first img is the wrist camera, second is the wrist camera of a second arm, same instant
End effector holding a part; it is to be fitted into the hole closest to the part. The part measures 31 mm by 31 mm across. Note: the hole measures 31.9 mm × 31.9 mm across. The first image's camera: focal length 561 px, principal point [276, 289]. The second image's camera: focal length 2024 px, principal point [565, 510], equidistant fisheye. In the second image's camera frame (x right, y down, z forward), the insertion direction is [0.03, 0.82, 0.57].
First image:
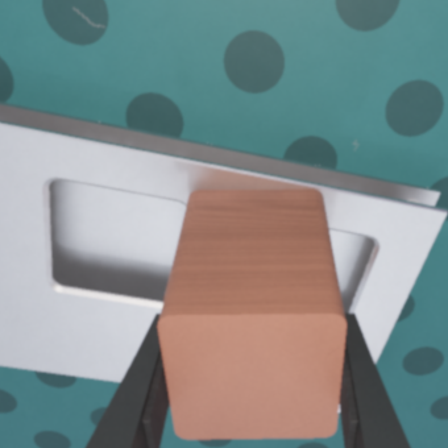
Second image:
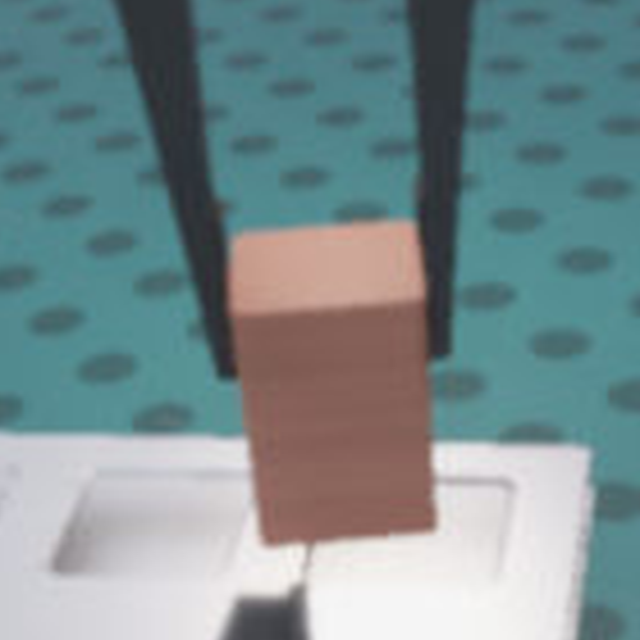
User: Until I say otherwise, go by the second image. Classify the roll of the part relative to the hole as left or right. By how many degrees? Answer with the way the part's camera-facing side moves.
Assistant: Right, 12.4°
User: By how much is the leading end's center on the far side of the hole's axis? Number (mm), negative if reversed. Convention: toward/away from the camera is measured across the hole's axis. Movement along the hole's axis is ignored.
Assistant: 10.8
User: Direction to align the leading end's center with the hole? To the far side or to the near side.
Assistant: Near side
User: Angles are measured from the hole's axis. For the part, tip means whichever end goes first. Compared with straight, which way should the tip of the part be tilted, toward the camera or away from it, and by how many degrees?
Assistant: Away from the camera, 2.6°
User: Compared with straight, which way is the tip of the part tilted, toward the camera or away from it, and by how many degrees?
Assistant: Toward the camera, 2.6°
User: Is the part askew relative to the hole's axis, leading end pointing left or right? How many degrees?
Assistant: Left, 0.5°
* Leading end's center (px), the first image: [257, 247]
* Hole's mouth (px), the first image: [299, 280]
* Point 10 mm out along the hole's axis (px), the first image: [301, 305]
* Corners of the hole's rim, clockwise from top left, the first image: [250, 216], [379, 240], [341, 334], [228, 316]
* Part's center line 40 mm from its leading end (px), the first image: [254, 363]
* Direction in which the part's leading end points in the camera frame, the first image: [-0.02, -0.59, 0.80]
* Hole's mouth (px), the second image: [410, 528]
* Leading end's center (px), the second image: [345, 494]
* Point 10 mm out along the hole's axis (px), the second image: [406, 480]
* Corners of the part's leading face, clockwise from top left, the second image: [258, 457], [427, 443], [440, 534], [258, 550]
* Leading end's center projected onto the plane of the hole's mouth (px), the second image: [346, 499]
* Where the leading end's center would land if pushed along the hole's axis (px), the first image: [257, 245]
